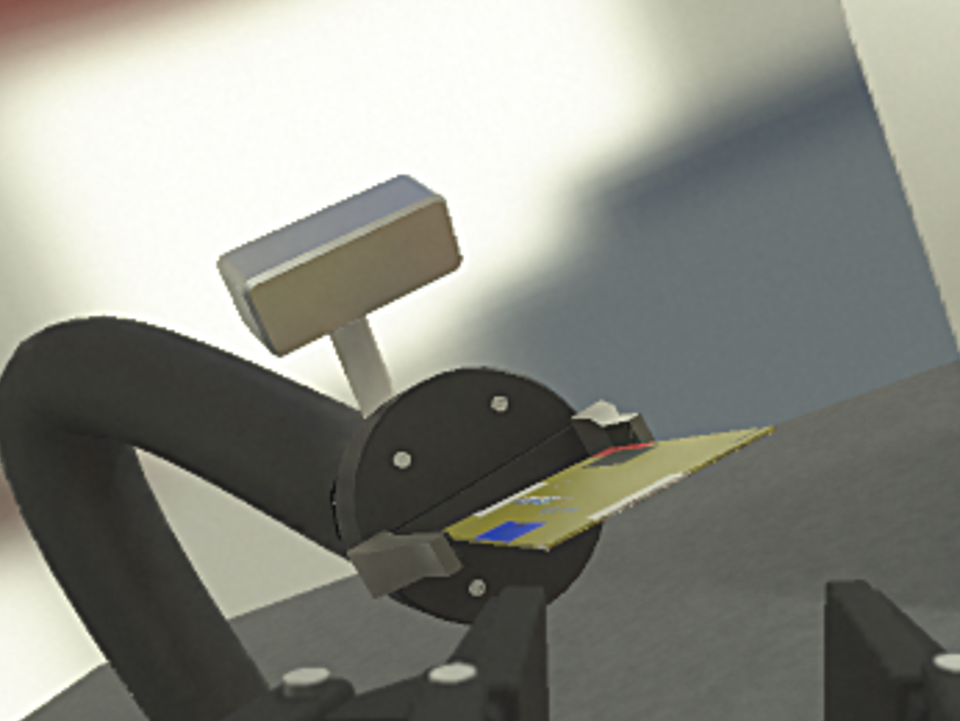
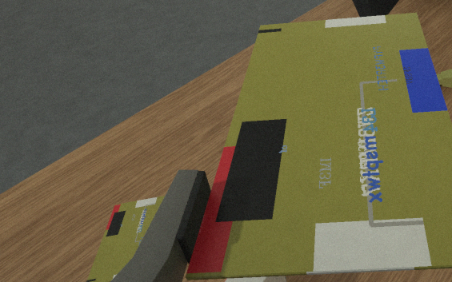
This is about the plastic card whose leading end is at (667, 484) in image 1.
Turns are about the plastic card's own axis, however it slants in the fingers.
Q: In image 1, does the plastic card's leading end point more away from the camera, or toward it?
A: Toward

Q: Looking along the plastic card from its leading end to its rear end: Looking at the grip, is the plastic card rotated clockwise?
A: Yes

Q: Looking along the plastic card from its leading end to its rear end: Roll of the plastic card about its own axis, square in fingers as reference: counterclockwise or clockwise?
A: Clockwise

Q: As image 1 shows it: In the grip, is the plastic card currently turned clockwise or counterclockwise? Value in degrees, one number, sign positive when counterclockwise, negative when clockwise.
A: -5
